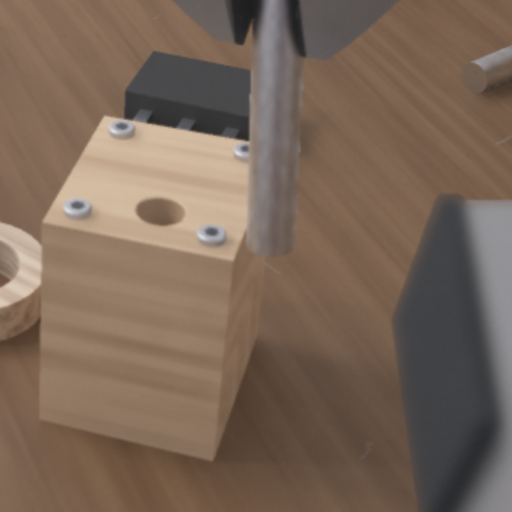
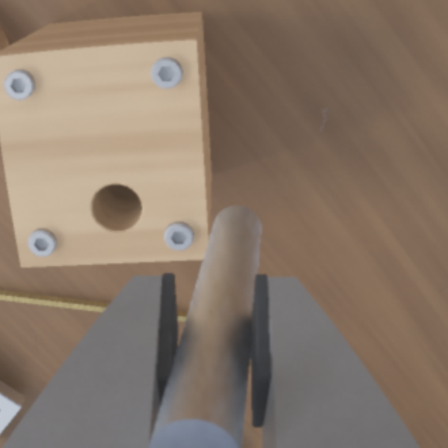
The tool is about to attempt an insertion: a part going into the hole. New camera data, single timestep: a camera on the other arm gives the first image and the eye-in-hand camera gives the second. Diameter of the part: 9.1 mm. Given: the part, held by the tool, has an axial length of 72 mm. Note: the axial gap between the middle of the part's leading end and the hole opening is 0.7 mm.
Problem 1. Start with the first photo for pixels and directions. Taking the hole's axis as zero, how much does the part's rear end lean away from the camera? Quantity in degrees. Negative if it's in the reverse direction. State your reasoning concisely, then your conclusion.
Tip at (270, 244)
30 mm back along its center line: (276, 100)
If it were straight, that would be at (286, 108)
The difference has a component of 8.1 px further from the camera
At about 2.82 px/mm, that's 8.1 / 2.82 = 2.9 mm
Its rear end leans asin(2.9 / 30) = 6° that way, so its tip points nearer to the camera
So: 6

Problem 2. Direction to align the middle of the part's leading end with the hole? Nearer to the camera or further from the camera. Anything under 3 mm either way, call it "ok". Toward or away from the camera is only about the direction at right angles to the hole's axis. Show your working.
The first photo: tip at (270, 244), hole at (161, 210)
The second photo: tip at (237, 228), hole at (116, 208)
Let g be the gap along the axis, d the offset away from the first photo's camera, and s the offset to the right in the first photo
s ≈ 21.3 mm
In the first photo it looks -5.0 mm out along the axis: 0.83 g + 0.56 d - 0.02 s = -5.0
In the second photo it looks -4.1 mm out along the axis: 0.38 g - 0.76 d - 0.52 s = -4.1
Solving: g = 0.5 mm, d = -8.9 mm
So: further

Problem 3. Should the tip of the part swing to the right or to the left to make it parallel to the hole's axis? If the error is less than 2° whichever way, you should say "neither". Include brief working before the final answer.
Tip at (270, 244)
30 mm back along its center line: (276, 100)
If it were straight, that would be at (286, 108)
The difference has a component of 10.5 px to the left
At about 5.67 px/mm, that's 10.5 / 5.67 = 1.9 mm
Its rear end leans asin(1.9 / 30) = 4° that way, so its tip points to the right
So: left
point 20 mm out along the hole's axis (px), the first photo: (167, 123)
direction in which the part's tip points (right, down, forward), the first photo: [0.05, 0.88, 0.47]
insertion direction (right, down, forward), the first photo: [0.01, 0.83, 0.56]
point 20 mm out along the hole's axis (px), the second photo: (101, 252)
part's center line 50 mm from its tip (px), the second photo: (214, 352)
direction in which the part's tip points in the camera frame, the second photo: [0.11, -0.37, 0.92]
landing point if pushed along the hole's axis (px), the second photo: (237, 227)
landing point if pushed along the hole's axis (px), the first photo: (270, 247)
